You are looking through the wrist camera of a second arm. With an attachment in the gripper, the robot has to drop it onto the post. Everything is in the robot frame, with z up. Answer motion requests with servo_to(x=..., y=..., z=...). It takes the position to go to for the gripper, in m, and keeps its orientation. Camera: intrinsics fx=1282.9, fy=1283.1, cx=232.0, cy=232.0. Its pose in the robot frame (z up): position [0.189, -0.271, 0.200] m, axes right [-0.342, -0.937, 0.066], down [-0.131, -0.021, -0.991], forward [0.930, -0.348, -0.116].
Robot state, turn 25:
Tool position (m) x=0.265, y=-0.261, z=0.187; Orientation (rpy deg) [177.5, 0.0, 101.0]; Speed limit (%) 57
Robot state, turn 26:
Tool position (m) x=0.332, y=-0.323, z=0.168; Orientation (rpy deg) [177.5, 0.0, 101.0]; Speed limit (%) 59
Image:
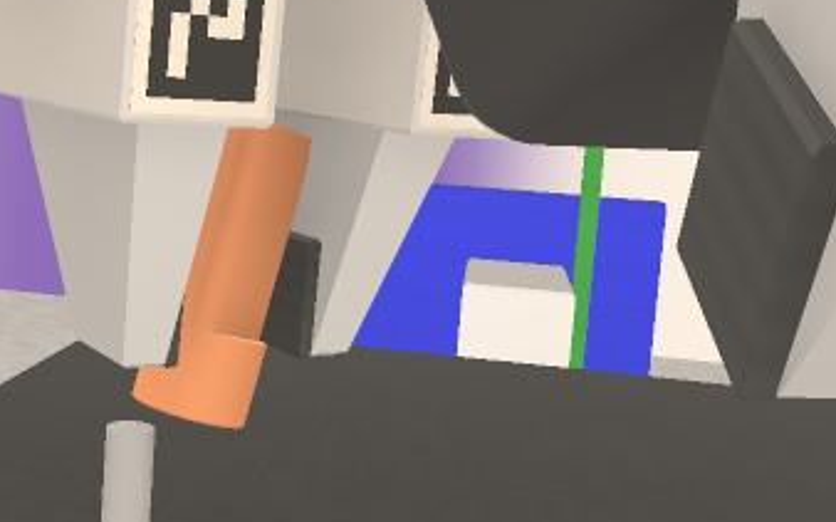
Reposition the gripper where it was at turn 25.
servo_to(x=0.265, y=-0.261, z=0.187)
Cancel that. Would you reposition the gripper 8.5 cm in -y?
servo_to(x=0.332, y=-0.408, z=0.168)
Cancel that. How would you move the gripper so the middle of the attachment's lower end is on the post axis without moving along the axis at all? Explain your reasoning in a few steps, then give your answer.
Now at x=0.332, y=-0.323, z=0.168
Move by x=0.000, y=0.007, z=0.000
x: 0.332 + 0.000 = 0.332
y: -0.323 + 0.007 = -0.316
z: 0.168 + 0.000 = 0.168
Final answer: servo_to(x=0.332, y=-0.316, z=0.168)
